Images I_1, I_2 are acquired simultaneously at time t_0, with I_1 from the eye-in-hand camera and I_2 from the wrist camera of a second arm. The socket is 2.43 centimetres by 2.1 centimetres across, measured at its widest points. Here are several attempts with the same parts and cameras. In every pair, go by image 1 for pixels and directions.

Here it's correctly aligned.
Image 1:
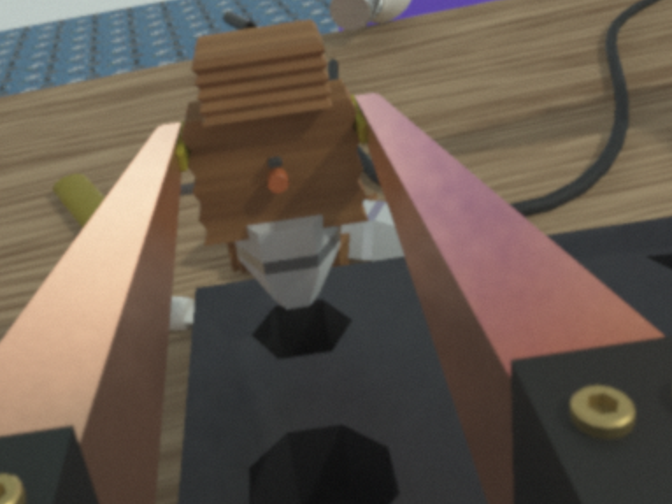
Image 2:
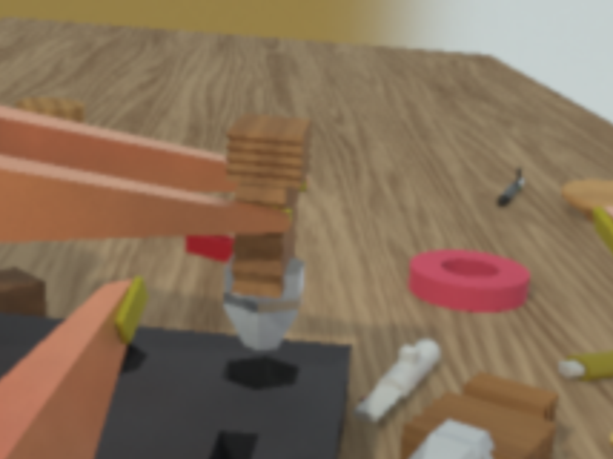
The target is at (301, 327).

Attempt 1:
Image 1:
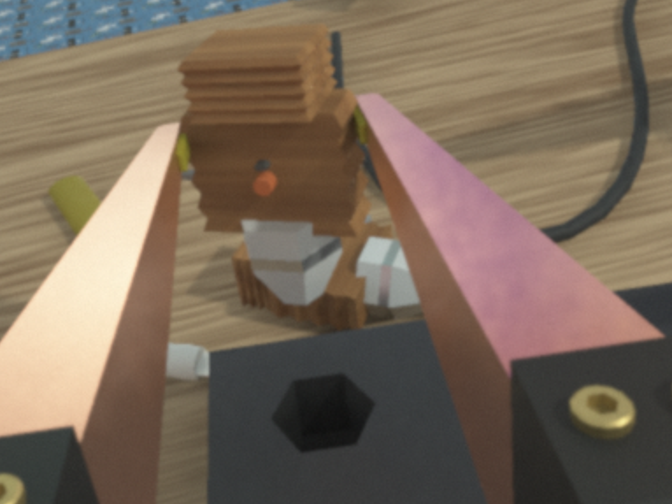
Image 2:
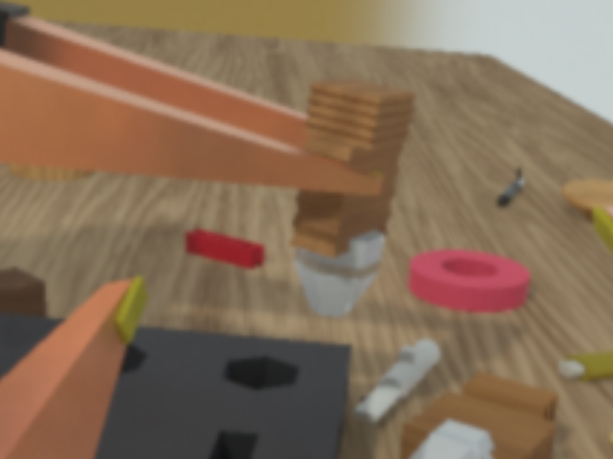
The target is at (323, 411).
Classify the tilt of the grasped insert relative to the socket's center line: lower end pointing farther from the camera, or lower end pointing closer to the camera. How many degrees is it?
Closer, 5°

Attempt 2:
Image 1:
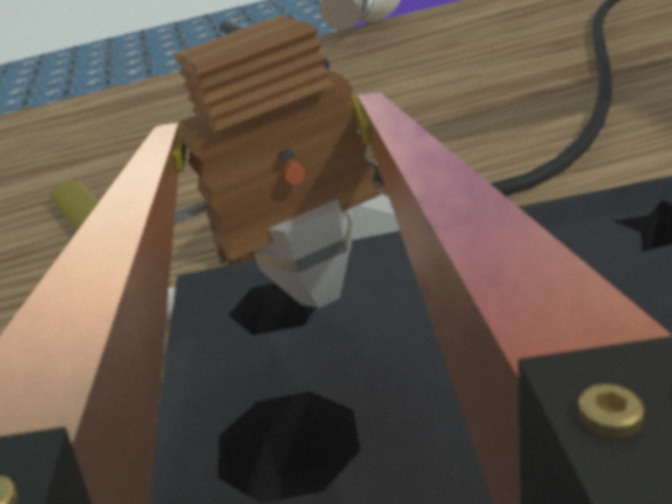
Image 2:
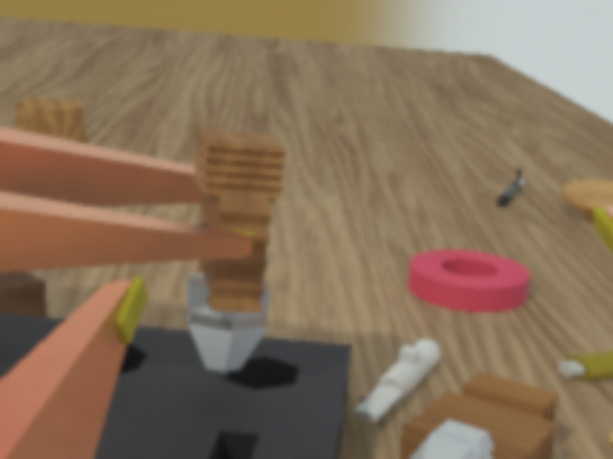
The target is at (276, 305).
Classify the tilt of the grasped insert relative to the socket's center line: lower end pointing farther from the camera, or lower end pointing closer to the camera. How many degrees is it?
Closer, 2°
